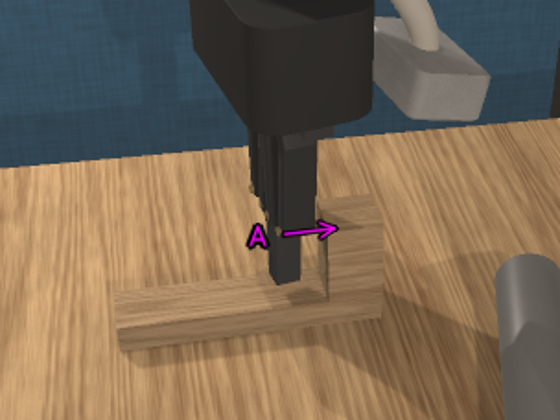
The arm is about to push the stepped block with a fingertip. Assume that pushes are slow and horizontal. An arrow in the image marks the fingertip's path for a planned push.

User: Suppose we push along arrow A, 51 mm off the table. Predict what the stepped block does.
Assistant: It slides along with almost no turn.

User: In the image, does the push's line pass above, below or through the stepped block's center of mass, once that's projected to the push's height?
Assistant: Through it

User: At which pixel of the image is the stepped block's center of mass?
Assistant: [286, 283]

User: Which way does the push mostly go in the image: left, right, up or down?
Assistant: right

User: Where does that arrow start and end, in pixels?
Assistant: From [284, 234] to [334, 228]
